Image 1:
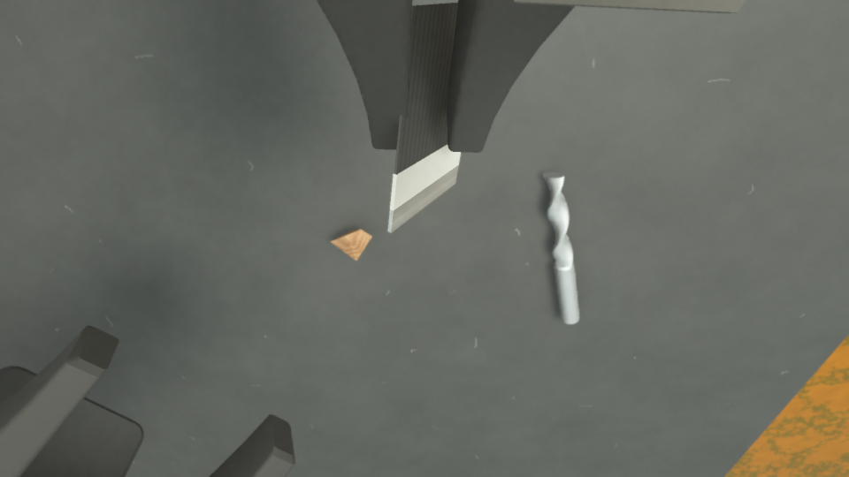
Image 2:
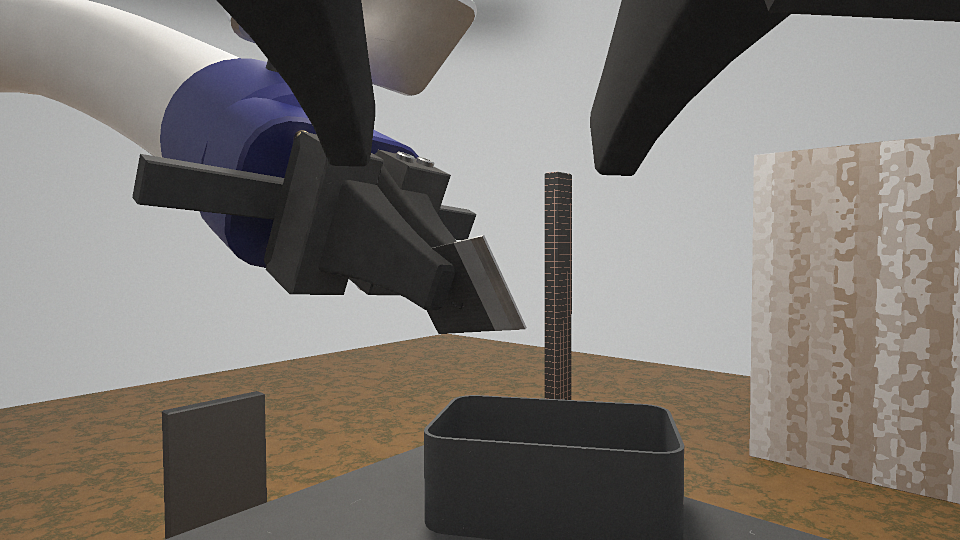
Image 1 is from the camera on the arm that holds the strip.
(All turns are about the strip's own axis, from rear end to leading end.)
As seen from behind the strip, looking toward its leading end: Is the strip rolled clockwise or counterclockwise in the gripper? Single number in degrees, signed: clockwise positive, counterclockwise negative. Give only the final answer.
29

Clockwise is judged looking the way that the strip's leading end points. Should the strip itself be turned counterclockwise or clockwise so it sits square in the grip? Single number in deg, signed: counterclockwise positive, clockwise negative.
29

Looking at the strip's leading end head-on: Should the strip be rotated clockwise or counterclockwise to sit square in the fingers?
Clockwise

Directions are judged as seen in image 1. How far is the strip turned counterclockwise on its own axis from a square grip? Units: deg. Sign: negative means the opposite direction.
-29
